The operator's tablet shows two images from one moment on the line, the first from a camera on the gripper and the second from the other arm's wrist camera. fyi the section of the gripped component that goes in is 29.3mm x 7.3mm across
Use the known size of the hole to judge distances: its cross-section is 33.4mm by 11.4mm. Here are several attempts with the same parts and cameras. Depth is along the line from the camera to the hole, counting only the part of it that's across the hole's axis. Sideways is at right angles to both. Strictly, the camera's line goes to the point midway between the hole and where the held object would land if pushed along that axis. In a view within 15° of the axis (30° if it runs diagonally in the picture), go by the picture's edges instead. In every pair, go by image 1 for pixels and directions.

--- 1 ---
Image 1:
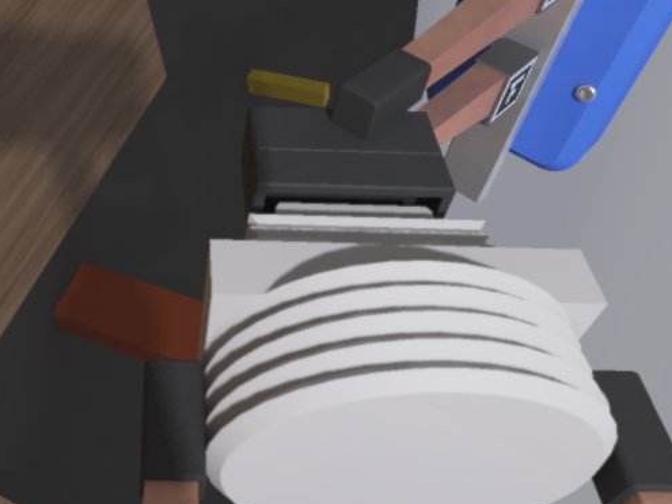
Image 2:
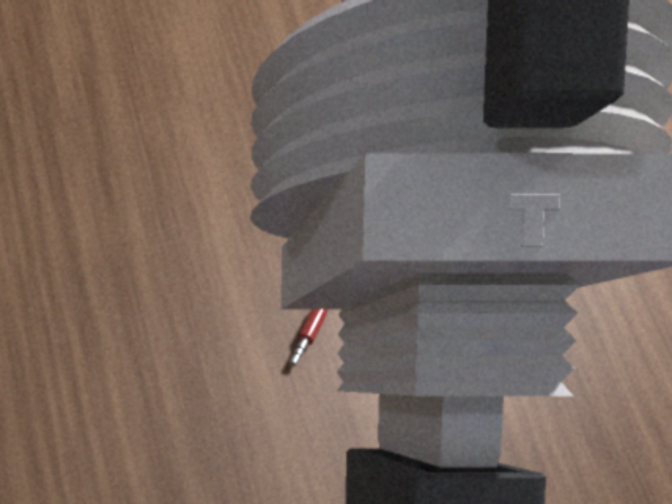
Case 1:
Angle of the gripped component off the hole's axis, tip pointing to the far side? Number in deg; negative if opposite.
0

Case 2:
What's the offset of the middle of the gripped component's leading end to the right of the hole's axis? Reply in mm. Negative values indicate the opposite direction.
0.0

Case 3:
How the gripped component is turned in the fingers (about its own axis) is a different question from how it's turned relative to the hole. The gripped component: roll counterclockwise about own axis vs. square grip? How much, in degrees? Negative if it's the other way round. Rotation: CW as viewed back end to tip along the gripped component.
0

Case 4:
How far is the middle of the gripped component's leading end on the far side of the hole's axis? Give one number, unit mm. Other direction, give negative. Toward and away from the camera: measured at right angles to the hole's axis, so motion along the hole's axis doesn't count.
0.0
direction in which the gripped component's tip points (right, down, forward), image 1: [0.01, -0.75, 0.66]

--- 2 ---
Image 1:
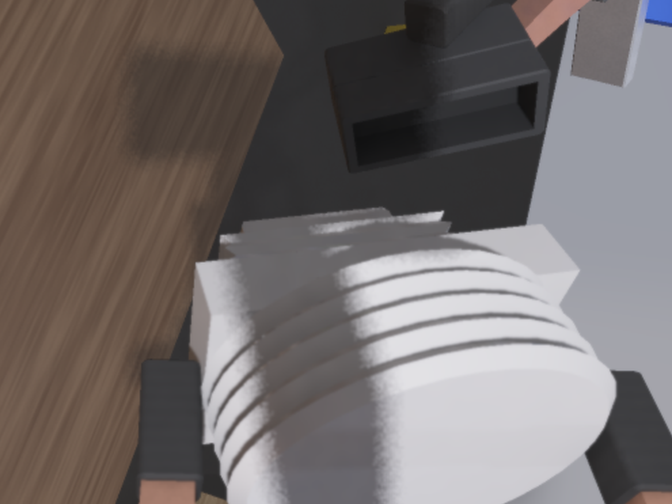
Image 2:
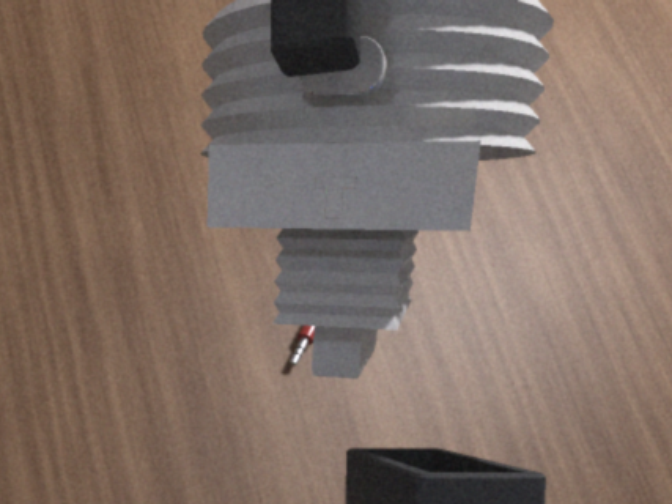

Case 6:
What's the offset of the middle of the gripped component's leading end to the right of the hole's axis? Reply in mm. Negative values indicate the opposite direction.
-28.5

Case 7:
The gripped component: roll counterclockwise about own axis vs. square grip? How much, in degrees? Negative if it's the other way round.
0

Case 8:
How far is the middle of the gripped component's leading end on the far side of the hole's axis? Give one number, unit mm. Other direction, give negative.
+3.1
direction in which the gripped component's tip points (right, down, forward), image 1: [-0.18, -0.69, 0.70]

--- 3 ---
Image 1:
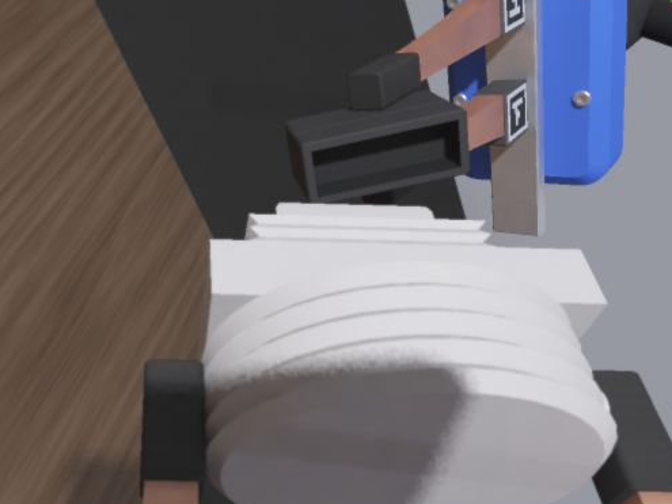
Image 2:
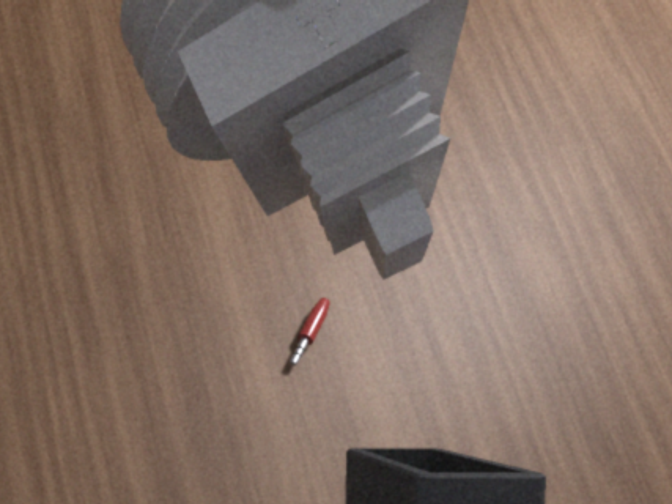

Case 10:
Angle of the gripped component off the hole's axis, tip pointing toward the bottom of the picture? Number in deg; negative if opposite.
-25

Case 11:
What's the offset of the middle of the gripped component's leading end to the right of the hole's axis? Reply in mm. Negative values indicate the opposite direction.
-15.7

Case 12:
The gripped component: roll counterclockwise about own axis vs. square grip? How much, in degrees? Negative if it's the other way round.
0

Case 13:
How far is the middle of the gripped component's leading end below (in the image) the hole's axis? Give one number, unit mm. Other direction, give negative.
+3.2
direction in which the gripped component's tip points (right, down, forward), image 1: [0.01, -0.75, 0.66]

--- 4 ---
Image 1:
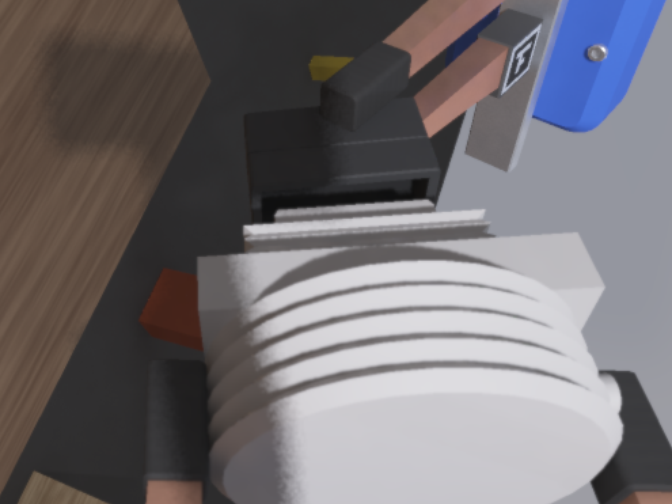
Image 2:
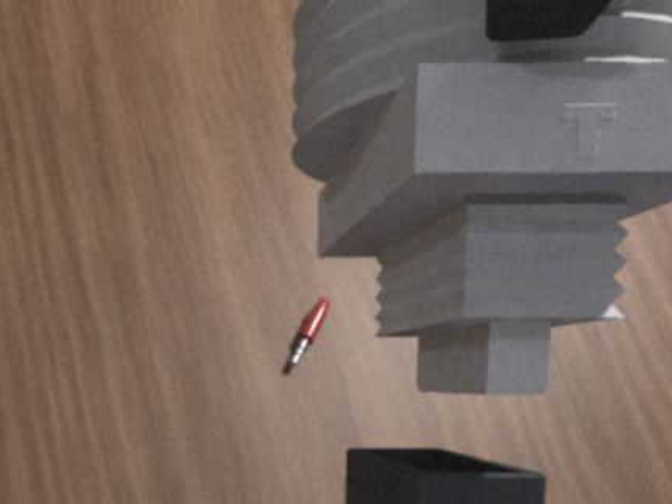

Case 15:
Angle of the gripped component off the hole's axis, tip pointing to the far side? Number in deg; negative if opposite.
0

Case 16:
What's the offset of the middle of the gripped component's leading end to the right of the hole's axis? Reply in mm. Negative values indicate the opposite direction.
+1.0

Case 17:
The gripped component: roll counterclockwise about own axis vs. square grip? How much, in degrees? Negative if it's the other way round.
+8

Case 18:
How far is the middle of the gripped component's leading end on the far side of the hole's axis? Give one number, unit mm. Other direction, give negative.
-5.5
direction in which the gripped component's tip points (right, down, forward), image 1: [0.01, -0.75, 0.66]

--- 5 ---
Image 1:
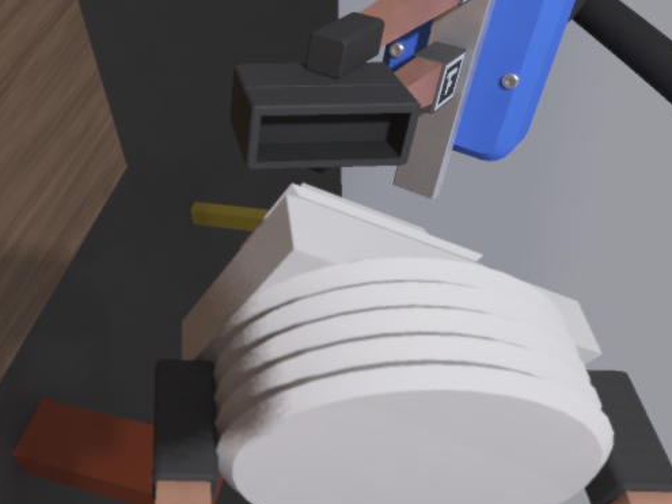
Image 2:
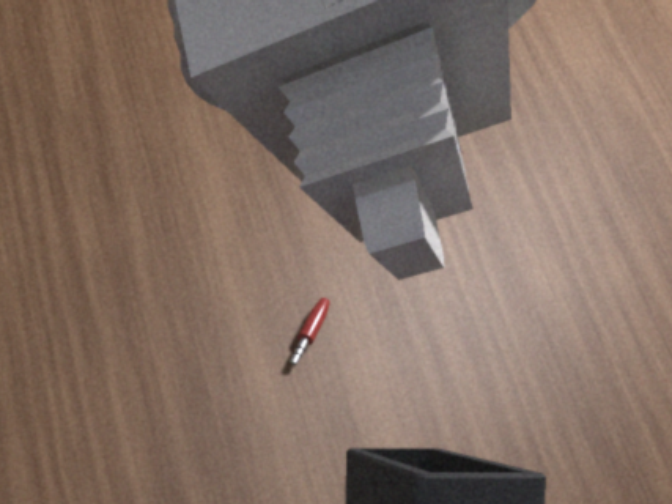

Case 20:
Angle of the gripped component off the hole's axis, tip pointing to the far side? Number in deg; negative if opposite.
-7

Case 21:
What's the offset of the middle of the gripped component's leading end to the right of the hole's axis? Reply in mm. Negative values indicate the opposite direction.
-4.1

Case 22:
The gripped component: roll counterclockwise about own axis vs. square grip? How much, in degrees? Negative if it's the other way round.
-23

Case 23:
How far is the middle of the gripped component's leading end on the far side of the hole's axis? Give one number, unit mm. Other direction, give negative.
+0.7
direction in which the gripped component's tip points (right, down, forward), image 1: [0.01, -0.75, 0.66]

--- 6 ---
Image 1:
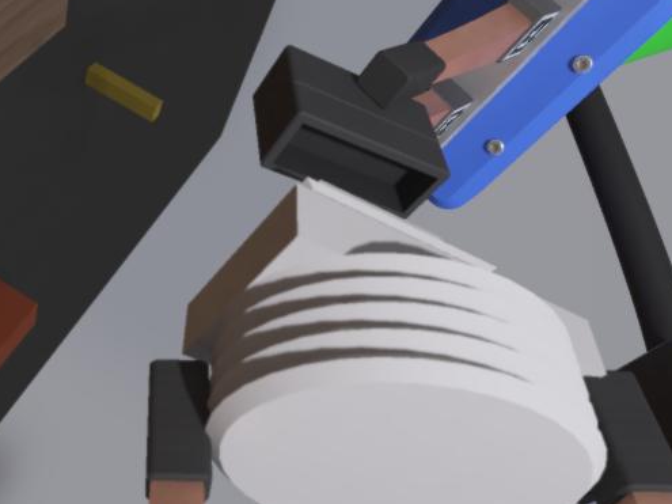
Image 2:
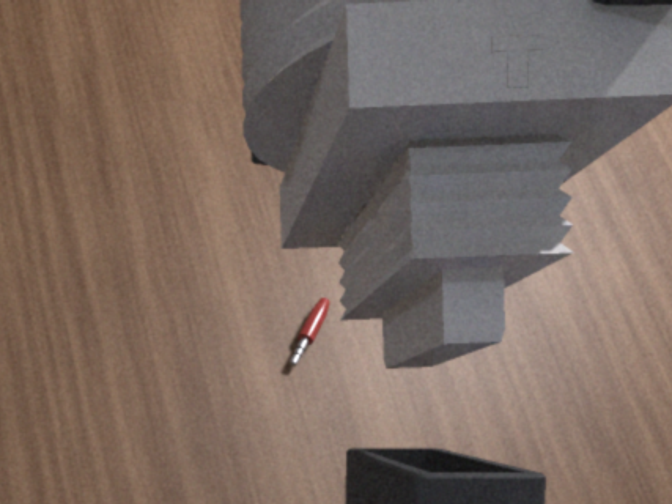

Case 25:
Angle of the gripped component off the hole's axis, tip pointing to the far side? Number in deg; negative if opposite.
+3

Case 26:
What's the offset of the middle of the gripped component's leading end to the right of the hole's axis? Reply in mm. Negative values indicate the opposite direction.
+0.3

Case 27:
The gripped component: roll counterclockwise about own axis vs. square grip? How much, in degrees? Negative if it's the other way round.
-25
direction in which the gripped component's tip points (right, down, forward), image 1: [0.11, -0.74, 0.66]
